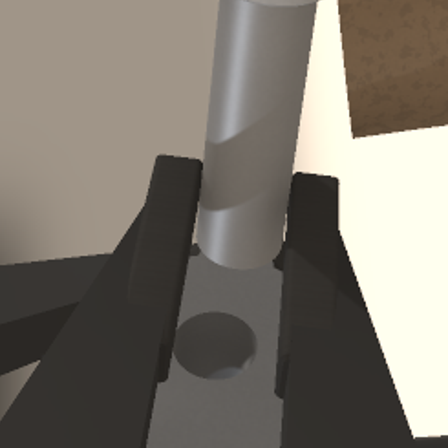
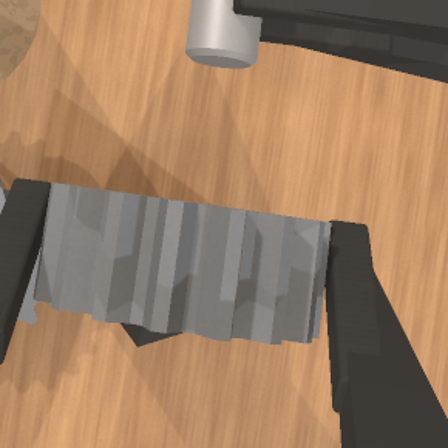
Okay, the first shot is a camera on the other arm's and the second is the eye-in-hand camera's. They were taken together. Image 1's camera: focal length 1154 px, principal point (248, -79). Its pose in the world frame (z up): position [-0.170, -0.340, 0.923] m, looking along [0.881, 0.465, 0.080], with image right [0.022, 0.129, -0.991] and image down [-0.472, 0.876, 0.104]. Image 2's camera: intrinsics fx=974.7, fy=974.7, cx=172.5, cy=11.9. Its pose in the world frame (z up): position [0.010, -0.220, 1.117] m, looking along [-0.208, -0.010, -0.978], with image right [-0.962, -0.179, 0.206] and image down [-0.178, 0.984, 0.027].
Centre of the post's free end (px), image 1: (238, 242)
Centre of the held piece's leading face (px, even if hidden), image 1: (215, 344)
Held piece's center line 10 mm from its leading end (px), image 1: (213, 386)
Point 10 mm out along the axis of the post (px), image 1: (232, 289)
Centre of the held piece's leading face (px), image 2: (190, 202)
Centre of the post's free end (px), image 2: (220, 62)
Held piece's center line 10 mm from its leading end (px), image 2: (182, 260)
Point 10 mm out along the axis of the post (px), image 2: (213, 116)
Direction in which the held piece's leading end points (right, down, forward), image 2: [0.14, -0.97, 0.18]
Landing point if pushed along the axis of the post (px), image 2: (207, 58)
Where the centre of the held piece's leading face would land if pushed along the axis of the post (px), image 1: (228, 228)

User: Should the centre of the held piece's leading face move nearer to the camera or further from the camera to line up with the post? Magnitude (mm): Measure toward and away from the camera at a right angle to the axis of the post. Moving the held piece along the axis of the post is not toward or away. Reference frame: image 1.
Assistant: 3 mm nearer

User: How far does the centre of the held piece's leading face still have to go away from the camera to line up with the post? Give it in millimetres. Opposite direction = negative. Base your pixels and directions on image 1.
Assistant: -3

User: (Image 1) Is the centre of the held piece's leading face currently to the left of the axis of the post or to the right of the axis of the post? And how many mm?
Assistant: 2 mm left

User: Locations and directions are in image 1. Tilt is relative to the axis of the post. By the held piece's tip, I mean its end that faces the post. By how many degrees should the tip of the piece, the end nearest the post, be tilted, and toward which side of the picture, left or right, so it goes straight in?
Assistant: 3° to the right

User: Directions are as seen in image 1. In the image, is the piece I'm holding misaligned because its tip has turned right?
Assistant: No

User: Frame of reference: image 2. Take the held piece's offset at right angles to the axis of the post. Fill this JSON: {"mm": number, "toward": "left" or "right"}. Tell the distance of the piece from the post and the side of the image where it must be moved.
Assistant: {"mm": 2, "toward": "right"}

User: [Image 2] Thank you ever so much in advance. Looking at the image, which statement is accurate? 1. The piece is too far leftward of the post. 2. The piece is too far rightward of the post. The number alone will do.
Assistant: 1

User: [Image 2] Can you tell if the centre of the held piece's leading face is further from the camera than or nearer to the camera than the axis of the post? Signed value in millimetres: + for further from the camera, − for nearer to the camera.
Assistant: -2

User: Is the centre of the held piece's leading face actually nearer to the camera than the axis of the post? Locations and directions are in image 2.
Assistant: Yes
